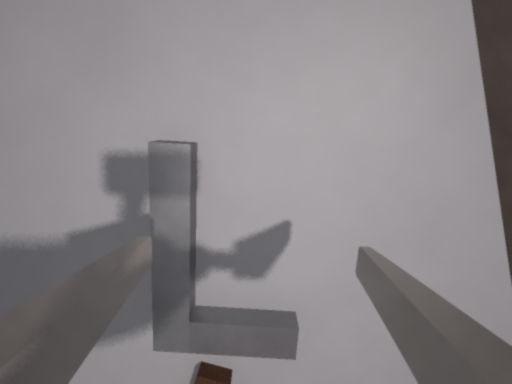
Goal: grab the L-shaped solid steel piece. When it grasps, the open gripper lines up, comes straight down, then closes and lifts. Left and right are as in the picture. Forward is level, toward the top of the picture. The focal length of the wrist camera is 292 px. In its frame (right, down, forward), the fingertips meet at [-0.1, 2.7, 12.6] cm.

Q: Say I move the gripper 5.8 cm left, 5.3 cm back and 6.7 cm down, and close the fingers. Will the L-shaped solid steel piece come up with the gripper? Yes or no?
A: Yes

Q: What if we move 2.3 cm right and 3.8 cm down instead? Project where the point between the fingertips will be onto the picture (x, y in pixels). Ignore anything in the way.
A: [296, 224]

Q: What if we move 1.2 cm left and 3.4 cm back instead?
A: [228, 323]
